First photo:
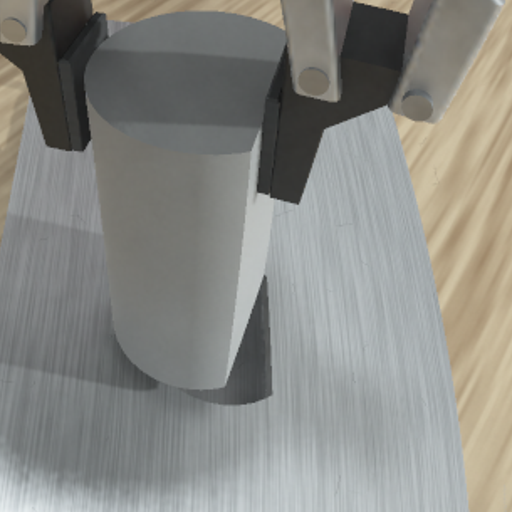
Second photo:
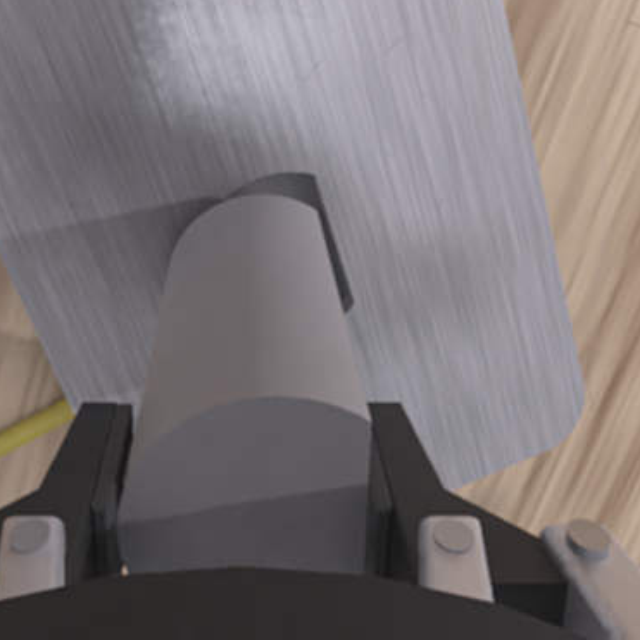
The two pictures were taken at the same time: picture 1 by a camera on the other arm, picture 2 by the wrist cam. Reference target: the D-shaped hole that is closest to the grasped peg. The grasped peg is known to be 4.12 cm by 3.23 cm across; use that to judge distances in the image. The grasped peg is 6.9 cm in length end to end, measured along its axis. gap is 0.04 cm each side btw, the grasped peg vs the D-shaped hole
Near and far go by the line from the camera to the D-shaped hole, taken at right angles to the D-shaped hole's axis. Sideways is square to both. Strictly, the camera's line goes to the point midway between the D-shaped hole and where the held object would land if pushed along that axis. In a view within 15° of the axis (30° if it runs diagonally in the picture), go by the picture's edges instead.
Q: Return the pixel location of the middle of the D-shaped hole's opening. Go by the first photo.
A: (222, 327)
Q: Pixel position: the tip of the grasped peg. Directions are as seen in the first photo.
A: (198, 314)
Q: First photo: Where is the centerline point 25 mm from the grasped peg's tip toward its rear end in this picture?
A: (202, 245)
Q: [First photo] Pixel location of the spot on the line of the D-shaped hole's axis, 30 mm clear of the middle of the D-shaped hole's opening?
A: (253, 254)
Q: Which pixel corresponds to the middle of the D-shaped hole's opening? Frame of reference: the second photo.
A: (285, 259)
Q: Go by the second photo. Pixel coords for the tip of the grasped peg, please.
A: (261, 282)
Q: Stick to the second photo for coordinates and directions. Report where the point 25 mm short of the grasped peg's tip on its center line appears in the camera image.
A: (264, 344)
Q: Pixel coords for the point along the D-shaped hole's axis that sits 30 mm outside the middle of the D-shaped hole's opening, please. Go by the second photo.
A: (321, 327)
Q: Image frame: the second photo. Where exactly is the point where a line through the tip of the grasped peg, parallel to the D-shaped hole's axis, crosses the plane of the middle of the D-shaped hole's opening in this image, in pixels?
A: (257, 271)
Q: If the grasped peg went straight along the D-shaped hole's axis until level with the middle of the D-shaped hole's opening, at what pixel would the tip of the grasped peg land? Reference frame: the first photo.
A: (194, 325)
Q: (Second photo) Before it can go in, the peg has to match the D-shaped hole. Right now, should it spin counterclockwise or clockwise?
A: counterclockwise
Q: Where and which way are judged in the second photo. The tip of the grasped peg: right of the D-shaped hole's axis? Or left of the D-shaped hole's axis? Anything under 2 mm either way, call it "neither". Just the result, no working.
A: left
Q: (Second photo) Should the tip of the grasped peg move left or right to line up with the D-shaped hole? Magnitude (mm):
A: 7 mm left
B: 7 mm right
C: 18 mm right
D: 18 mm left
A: B
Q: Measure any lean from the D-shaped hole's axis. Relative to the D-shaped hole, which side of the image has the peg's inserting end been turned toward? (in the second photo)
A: Right
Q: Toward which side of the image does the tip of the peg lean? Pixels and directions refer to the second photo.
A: Right
